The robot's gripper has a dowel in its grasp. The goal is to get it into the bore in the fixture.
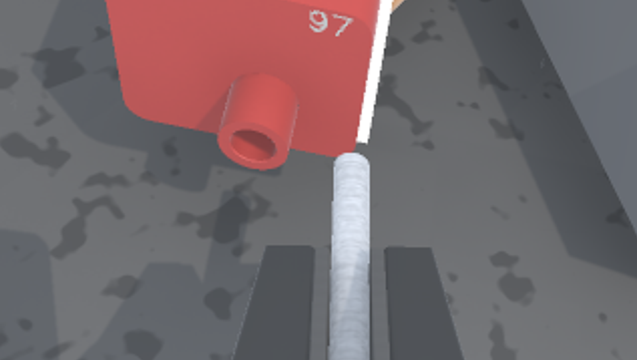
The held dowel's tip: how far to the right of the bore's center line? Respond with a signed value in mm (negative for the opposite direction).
14.2
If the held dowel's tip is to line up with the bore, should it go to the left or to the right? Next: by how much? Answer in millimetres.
Left, 14.2 mm
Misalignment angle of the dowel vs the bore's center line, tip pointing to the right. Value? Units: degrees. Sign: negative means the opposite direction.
-5.6
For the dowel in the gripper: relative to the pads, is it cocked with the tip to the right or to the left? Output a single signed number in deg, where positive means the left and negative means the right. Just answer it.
-0.7
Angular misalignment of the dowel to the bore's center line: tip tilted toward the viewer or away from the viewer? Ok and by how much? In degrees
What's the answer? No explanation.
Away, 9.9 deg
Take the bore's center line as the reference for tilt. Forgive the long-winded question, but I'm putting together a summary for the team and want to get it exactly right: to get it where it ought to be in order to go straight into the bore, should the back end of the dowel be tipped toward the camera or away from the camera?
Away
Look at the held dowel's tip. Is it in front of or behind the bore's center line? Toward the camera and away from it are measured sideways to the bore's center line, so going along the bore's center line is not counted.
In front
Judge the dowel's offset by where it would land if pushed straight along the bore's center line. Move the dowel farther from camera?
Yes
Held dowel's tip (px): (351, 166)
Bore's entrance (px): (252, 146)
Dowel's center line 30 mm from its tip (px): (349, 335)
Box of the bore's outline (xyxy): [230, 130, 275, 161]
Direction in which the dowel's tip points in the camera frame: [-0.05, -0.81, 0.58]
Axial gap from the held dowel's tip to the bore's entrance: 5.2 mm
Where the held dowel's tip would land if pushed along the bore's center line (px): (356, 138)
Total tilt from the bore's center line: 11.3 deg
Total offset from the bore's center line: 16.1 mm
